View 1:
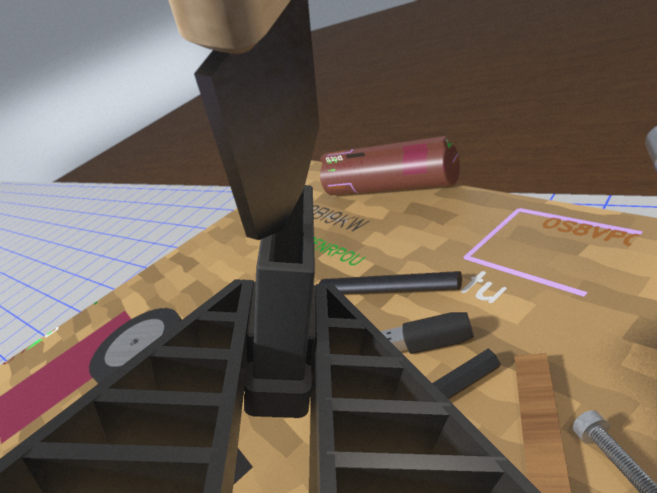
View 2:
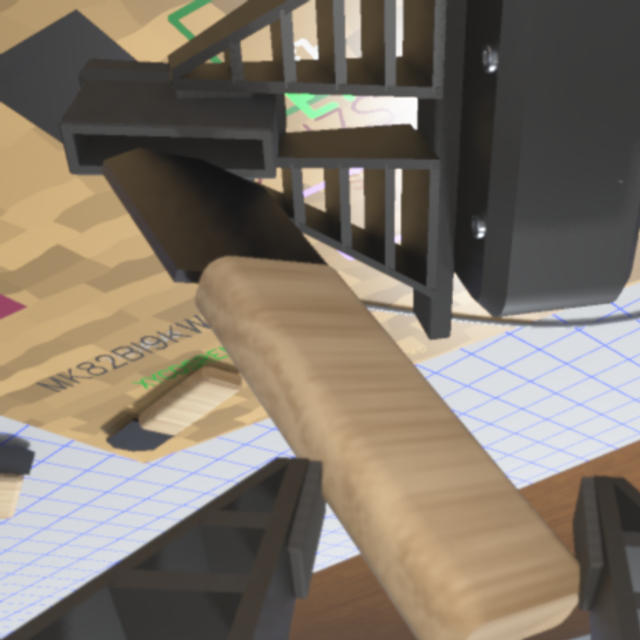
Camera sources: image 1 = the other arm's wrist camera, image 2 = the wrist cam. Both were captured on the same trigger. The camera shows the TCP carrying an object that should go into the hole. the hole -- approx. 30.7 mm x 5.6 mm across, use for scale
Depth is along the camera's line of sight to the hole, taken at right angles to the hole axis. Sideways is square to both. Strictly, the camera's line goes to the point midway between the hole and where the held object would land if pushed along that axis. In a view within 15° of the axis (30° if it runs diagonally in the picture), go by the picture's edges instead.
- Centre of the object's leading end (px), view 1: (291, 207)
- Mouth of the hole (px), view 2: (172, 152)
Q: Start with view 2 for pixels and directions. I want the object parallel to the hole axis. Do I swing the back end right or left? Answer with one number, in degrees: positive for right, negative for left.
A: -27
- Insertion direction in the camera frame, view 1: [-0.10, 0.86, 0.50]
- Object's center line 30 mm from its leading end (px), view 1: (265, 66)
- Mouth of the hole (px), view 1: (289, 219)
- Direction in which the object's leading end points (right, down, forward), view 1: [0.05, 0.57, 0.82]
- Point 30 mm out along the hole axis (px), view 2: (149, 226)
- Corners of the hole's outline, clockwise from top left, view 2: (71, 133), (262, 139), (265, 170), (79, 165)
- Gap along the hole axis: 2.6 mm
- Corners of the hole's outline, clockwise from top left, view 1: (278, 185), (304, 187), (303, 263), (268, 261)
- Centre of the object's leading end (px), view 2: (170, 156)
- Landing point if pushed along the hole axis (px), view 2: (172, 151)
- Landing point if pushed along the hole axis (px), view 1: (290, 219)
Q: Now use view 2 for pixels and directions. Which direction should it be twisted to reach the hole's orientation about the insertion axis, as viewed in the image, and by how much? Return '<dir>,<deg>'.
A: counterclockwise,22
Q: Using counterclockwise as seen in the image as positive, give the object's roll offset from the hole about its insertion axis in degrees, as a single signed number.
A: -22
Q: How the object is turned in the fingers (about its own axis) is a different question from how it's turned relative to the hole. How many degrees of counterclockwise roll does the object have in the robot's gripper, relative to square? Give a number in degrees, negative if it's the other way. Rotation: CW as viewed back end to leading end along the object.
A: -26
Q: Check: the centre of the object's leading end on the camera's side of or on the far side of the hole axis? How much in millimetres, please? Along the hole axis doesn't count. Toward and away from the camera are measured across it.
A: Camera's side, 0.2 mm
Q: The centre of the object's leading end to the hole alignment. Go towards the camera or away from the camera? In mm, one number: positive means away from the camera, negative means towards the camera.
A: 0.2
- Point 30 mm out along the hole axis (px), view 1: (300, 50)
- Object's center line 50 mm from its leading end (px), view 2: (299, 328)
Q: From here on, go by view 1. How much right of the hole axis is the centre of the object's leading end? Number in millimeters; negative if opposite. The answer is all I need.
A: 0.3
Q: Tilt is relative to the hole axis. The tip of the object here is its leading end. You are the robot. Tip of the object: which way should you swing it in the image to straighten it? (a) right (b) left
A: b
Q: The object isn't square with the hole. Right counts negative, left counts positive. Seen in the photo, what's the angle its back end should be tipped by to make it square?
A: -9°
